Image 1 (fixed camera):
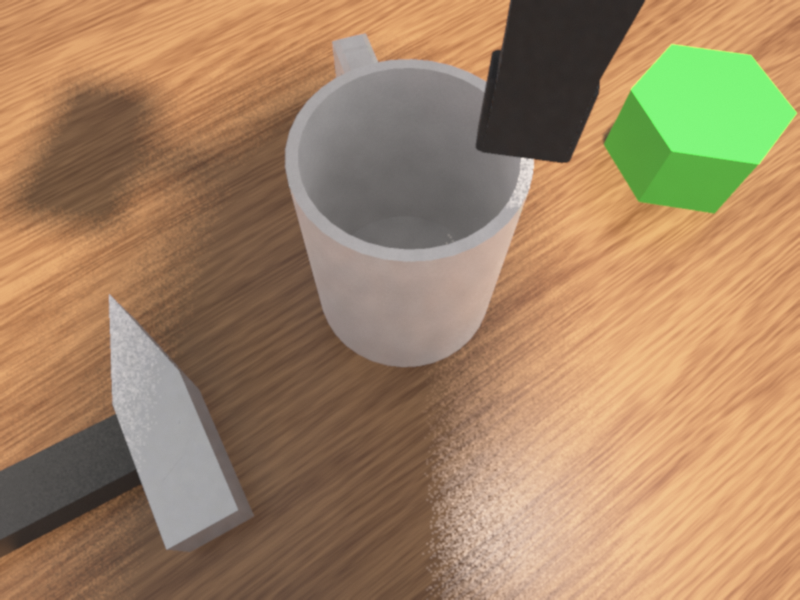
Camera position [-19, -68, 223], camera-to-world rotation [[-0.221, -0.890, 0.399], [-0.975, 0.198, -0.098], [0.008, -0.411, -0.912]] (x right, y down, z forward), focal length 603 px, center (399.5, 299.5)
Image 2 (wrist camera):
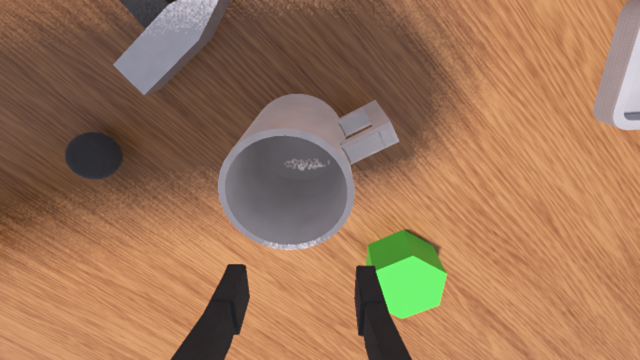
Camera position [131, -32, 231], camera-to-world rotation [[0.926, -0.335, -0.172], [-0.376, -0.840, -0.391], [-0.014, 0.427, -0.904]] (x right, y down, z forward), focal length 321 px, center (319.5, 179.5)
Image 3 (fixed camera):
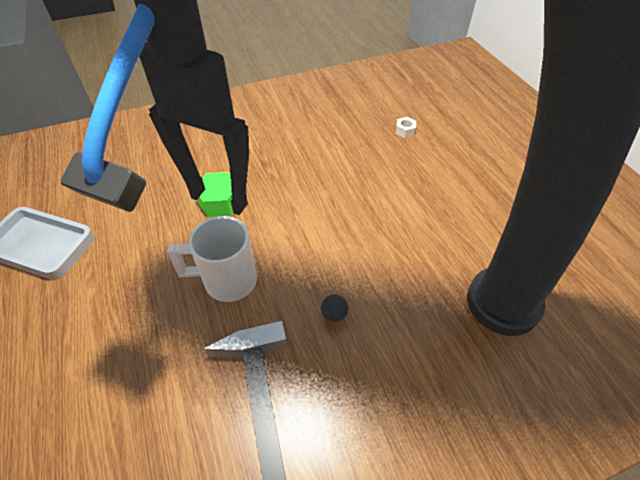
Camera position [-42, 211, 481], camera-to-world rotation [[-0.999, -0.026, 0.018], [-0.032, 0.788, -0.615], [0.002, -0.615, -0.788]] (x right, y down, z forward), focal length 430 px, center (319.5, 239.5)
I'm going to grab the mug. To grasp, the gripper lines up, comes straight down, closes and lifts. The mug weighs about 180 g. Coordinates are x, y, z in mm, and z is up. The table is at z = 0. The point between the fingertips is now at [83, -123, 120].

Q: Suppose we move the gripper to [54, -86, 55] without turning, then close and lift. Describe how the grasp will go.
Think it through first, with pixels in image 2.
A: Open fingertips: [199, 173] and [278, 174]
Their height above the table: 55 mm
Way in: clear.
The fingers overlap it by 32 mm from their tips.
Width at the pads: 5 mm
Once gripped, the pads press on it about 5° from head-on.
Weight: about 180 g
Center of mass: [303, 154], 38 mm horizontally from the middle of where it's gripped
The pads can hold that.
Answer: It's held firmly, and lifts cleanly.

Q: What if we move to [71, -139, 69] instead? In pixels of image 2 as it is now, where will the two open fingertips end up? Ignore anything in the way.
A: [260, 246] and [338, 247]

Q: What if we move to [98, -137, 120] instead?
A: [290, 294] and [395, 295]

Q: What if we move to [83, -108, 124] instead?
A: [228, 262] and [343, 263]

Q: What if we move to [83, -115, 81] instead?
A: [256, 220] and [344, 221]

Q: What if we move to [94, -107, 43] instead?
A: [276, 172] and [351, 173]

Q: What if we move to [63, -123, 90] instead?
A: [227, 252] and [315, 253]

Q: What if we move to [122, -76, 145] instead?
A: [272, 193] and [432, 194]

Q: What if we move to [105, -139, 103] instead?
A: [307, 268] and [403, 269]
